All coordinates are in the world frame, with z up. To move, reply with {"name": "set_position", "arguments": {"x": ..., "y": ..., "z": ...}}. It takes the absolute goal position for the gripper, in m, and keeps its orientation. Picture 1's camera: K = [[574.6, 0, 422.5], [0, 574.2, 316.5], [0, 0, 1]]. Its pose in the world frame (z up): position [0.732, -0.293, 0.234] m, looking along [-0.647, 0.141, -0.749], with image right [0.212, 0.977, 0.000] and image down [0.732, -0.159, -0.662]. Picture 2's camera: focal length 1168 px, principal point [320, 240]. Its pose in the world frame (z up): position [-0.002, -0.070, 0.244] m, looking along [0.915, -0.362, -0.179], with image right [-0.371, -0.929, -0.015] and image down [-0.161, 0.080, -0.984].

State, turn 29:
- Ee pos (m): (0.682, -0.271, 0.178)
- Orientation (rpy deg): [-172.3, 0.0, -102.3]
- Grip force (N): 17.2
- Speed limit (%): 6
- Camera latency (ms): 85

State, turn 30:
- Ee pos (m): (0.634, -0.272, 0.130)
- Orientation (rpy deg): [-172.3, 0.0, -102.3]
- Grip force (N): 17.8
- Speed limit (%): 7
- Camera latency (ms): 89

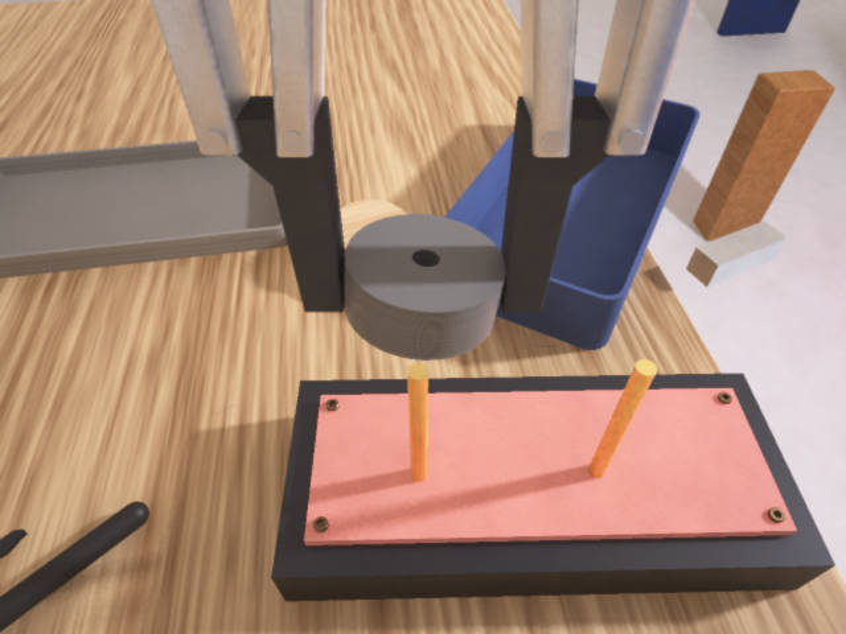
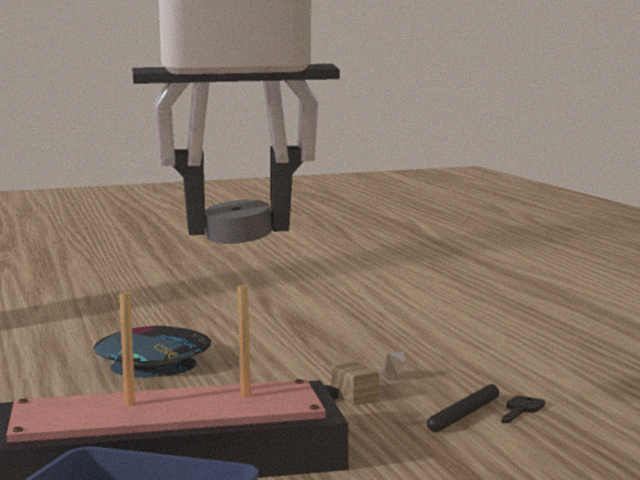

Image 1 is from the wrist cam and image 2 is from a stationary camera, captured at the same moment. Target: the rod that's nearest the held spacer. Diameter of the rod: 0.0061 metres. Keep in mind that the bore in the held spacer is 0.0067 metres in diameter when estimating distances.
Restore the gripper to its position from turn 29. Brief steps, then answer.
Now at (0.634, -0.272, 0.130)
Move by (0.048, 0.001, 0.048)
x: 0.634 + 0.048 = 0.682
y: -0.272 + 0.001 = -0.271
z: 0.130 + 0.048 = 0.178
Final answer: {"name": "set_position", "arguments": {"x": 0.682, "y": -0.271, "z": 0.178}}
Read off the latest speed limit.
7%
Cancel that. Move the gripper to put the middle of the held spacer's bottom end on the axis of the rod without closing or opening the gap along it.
{"name": "set_position", "arguments": {"x": 0.632, "y": -0.272, "z": 0.130}}
